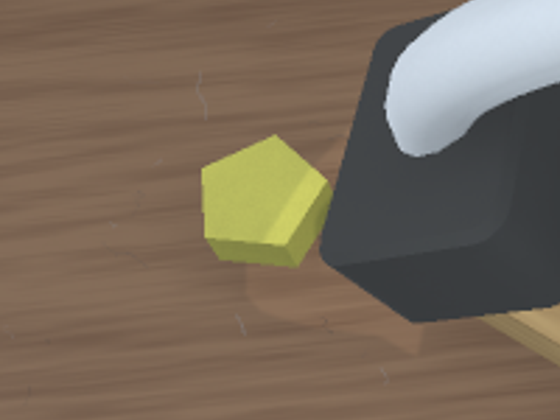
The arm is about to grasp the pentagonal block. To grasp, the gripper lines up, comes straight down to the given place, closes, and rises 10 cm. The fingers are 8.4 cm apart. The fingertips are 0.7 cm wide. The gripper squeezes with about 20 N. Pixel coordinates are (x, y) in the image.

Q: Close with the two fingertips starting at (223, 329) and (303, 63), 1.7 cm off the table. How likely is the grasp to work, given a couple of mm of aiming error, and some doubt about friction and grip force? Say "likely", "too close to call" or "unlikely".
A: unlikely
